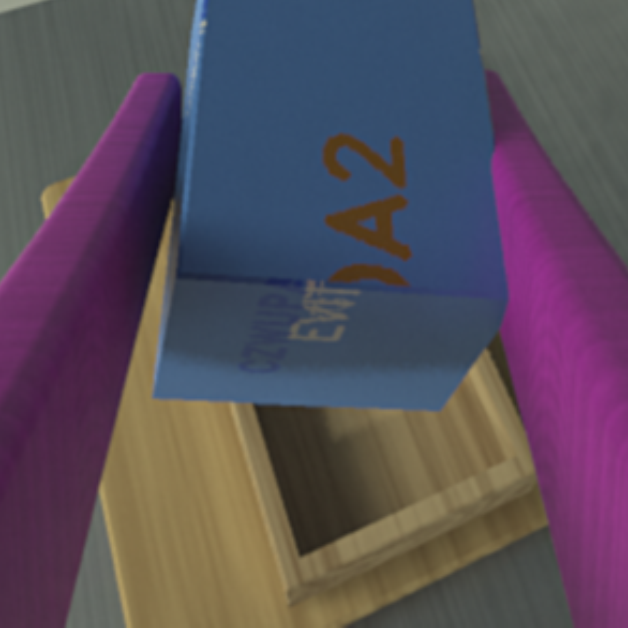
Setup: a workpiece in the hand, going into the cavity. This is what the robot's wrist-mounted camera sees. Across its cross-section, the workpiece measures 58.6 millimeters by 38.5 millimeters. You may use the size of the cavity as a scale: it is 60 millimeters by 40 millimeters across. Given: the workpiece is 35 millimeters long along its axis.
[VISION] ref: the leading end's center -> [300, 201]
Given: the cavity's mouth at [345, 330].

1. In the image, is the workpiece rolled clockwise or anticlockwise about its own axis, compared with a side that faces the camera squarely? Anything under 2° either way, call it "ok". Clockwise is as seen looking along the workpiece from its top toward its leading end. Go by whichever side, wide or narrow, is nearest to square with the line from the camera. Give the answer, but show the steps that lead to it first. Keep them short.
Across its leading end, its midline runs from [178, 192] to [418, 210]
Square to the camera, that would run from [186, 160] to [416, 243]
So it's rolled about 17° anticlockwise
=> Anticlockwise
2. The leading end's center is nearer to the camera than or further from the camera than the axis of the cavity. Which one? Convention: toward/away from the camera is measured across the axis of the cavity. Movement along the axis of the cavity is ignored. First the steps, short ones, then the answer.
Leading end at [300, 201], cavity at [345, 330]
Gap along the axis ≈ 47.4 mm
Pushed straight in, it lands at [304, 316]
Its miss has a component of 14.2 px further from the camera
Scale that way ≈ 5.56 px/mm
Offset = 14.2 / 5.56 = 2.6 mm
=> Further
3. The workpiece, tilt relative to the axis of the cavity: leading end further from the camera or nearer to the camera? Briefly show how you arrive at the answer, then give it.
Leading end at [300, 201]
30 mm back along its center line: [338, 89]
If it were straight, that would be at [297, 98]
The difference has a component of 11.4 px further from the camera
At about 6.6 px/mm, that's 11.4 / 6.6 = 1.7 mm
Its top leans asin(1.7 / 30) = 3° that way, so its leading end points nearer to the camera
=> Nearer
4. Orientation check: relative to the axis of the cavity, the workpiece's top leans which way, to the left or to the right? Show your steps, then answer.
Leading end at [300, 201]
30 mm back along its center line: [338, 89]
If it were straight, that would be at [297, 98]
The difference has a component of 40.6 px to the right
At about 7.5 px/mm, that's 40.6 / 7.5 = 5.4 mm
Its top leans asin(5.4 / 30) = 10° that way, so its leading end points to the left
=> Right
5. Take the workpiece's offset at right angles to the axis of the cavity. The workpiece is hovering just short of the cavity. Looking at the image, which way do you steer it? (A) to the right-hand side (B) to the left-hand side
A
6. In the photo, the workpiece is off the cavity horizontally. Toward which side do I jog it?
The right side
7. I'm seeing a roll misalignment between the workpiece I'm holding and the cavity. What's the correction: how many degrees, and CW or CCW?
21° CCW
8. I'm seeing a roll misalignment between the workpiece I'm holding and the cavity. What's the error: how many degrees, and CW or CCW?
21° CW
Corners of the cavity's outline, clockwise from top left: [197, 222], [380, 155], [517, 455], [299, 558]
